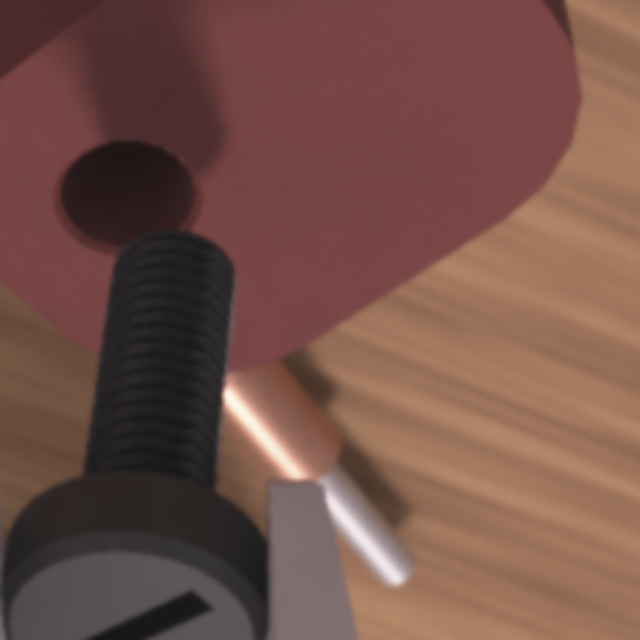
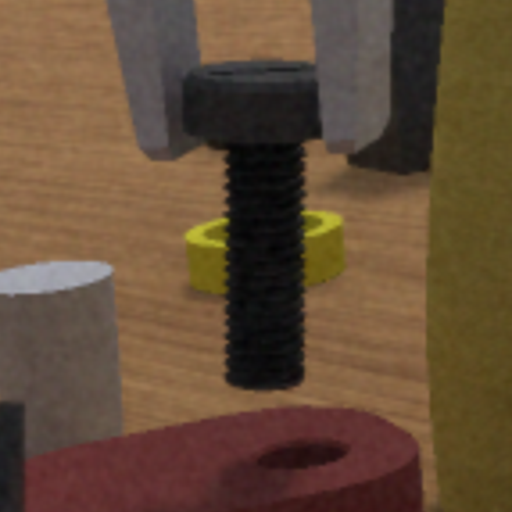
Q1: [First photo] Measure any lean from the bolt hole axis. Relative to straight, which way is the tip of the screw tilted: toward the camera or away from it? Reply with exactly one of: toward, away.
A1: toward
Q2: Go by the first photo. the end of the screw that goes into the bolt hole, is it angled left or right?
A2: right
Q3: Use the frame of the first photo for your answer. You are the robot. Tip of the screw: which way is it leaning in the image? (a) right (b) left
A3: a
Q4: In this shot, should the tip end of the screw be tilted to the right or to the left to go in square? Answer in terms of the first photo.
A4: It should be tilted to the left.
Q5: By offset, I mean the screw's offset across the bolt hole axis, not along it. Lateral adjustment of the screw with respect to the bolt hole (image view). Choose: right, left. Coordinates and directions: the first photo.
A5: Left
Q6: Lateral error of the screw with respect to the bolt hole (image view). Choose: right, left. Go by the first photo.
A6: Right
